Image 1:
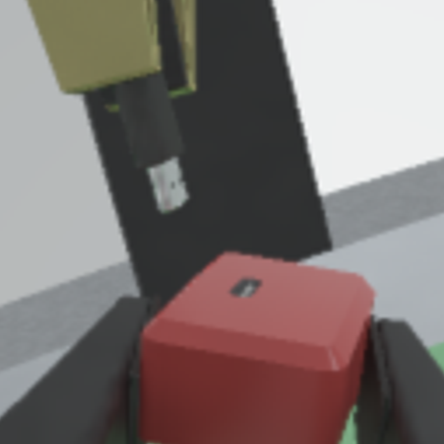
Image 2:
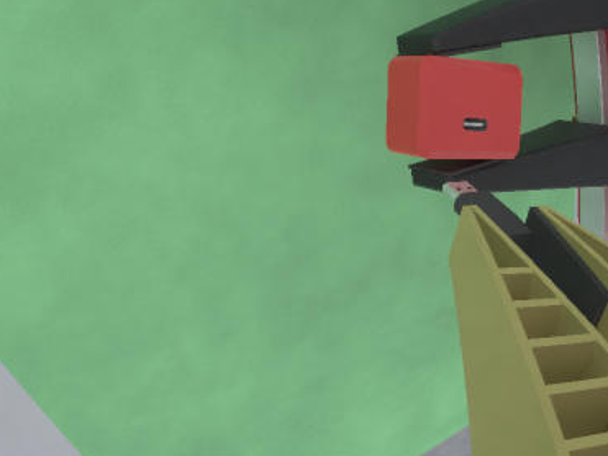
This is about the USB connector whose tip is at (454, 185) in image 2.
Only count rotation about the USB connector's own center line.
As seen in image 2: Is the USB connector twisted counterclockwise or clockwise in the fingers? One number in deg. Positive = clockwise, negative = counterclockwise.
3

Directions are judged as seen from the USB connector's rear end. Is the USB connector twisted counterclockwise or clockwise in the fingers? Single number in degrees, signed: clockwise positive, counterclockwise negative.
3

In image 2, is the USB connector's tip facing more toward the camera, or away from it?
Away

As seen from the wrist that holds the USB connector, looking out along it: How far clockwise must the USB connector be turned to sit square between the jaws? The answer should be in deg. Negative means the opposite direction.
-3

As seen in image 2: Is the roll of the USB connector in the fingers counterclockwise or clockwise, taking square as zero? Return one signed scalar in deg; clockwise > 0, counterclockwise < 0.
3
